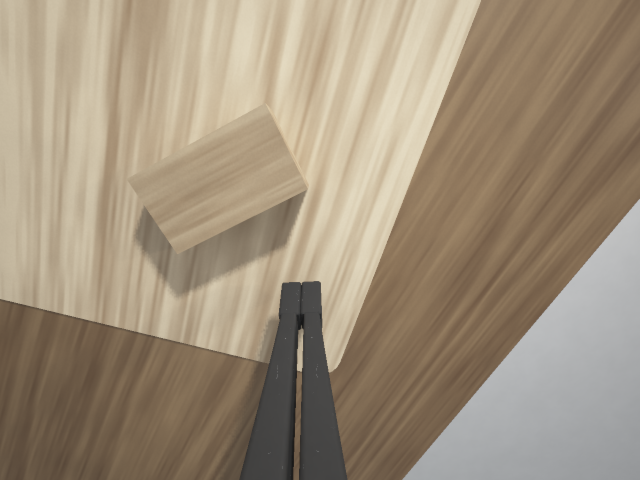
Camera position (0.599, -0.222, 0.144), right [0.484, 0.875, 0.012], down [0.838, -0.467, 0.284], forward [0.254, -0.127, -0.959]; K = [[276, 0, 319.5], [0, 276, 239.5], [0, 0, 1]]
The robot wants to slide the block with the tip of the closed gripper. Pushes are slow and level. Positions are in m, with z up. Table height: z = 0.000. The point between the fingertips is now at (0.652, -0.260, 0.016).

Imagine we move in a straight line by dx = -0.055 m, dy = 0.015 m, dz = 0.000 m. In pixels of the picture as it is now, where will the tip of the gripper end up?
(269, 178)

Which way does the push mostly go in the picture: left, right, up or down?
up

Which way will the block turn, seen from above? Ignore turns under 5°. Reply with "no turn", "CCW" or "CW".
CCW

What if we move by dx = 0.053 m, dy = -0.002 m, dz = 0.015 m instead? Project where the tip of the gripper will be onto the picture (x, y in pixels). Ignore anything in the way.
(349, 388)
